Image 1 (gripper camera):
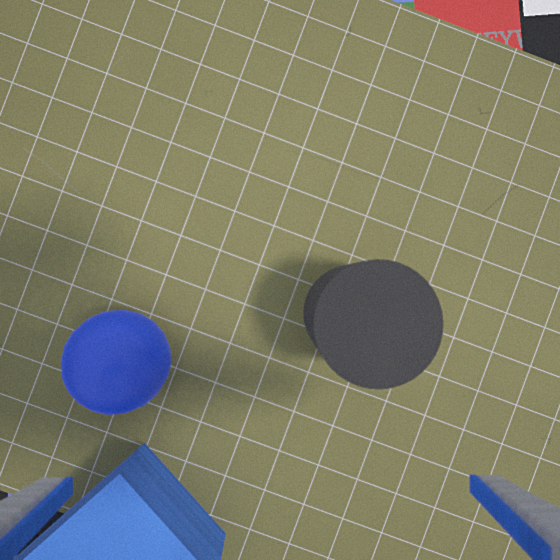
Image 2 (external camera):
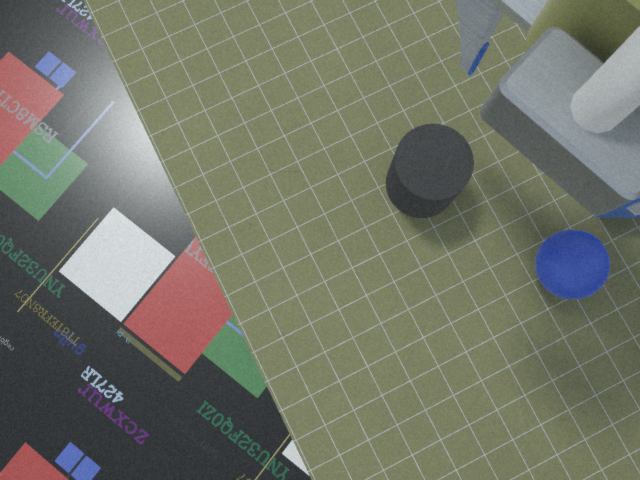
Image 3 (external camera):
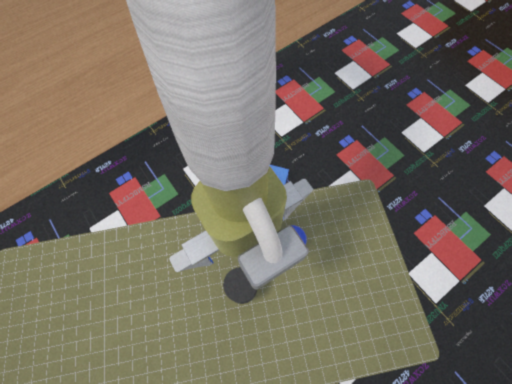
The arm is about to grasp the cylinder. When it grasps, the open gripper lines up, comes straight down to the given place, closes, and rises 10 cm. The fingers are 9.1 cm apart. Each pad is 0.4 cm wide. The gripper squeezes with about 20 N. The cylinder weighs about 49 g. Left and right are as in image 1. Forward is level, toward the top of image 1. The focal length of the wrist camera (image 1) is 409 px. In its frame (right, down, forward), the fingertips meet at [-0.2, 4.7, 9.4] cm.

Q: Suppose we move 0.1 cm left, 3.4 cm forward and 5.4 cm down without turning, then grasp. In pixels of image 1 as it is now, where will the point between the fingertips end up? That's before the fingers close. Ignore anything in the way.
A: [271, 314]

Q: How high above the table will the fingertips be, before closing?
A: 2.1 cm

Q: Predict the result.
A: A finger hits the cylinder on the way in.
